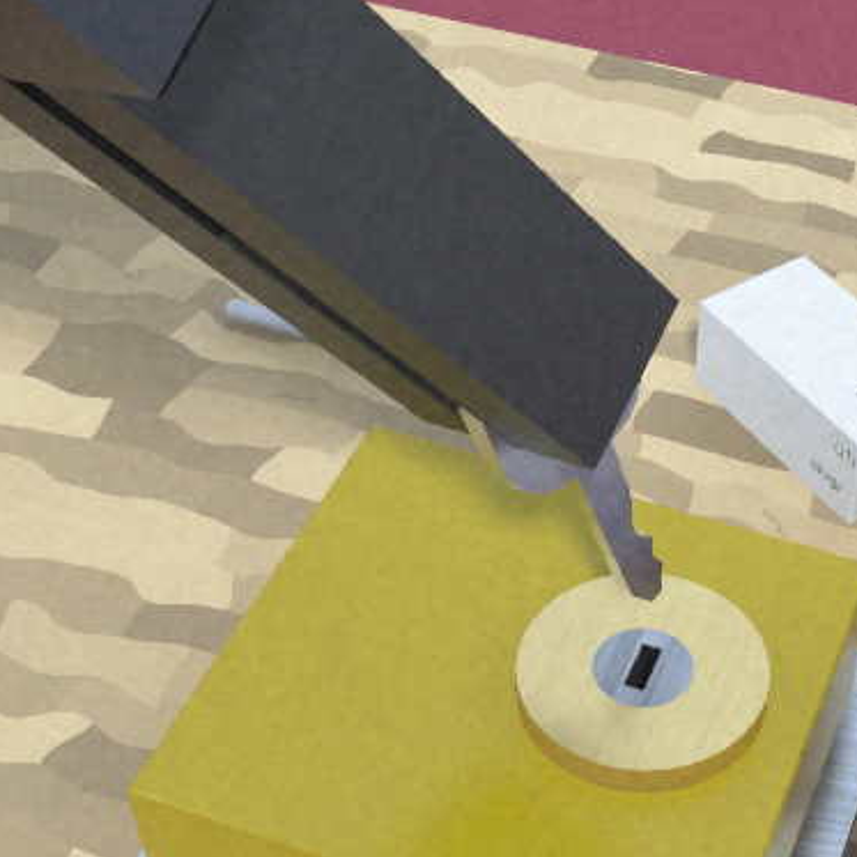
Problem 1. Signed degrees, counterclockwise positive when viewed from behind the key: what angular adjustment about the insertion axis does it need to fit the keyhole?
+19.5

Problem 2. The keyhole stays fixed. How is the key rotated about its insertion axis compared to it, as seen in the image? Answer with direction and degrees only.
clockwise 19.5 degrees

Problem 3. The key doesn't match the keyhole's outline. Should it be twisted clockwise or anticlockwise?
anticlockwise

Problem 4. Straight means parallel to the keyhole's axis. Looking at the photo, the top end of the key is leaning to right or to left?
left

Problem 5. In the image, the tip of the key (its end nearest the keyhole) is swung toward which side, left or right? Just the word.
right

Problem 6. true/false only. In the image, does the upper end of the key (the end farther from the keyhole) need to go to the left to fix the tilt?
false

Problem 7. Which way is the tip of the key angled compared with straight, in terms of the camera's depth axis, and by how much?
Toward the camera, 6.0°

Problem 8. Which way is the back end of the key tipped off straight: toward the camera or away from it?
The back end is tipped away from the camera.

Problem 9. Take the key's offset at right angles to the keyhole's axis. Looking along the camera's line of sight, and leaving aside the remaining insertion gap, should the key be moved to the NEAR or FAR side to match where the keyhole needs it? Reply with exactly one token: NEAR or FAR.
NEAR

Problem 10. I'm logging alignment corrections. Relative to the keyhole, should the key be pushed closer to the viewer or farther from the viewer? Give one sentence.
It should be pushed closer to the viewer.

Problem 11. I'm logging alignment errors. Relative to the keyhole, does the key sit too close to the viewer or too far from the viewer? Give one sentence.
It sits too far from the viewer.
